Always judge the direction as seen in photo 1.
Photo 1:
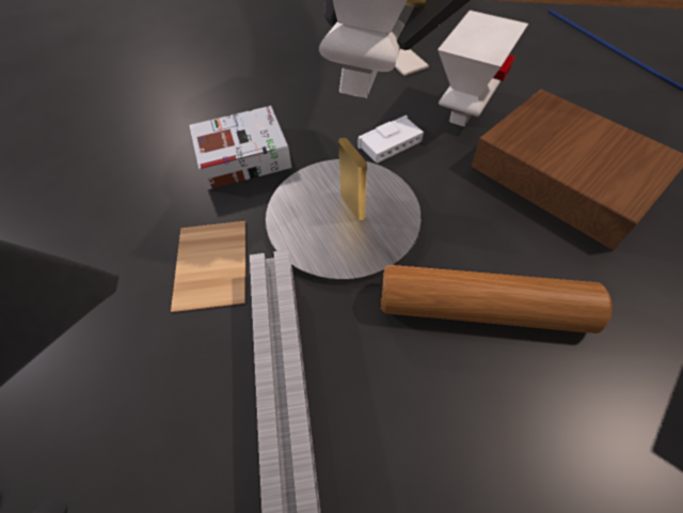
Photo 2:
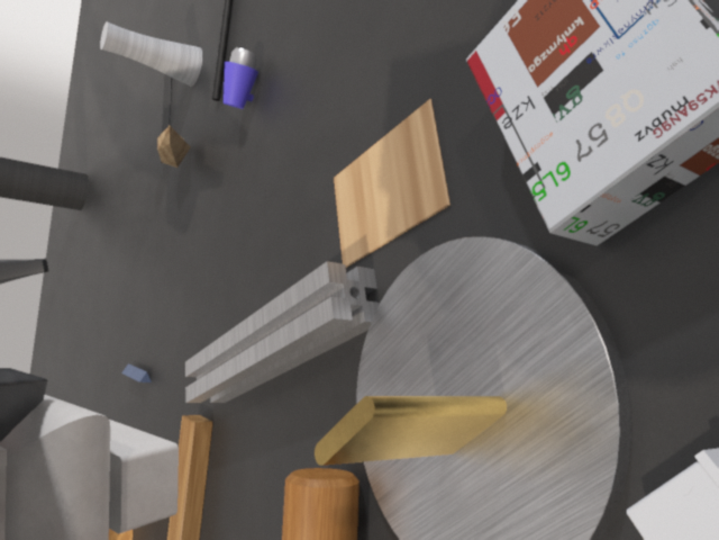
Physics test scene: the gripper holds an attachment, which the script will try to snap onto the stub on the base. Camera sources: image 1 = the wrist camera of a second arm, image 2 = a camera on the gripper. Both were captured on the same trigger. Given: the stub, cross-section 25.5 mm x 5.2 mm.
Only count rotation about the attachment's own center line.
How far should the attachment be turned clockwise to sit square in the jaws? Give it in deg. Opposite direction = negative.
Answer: 24
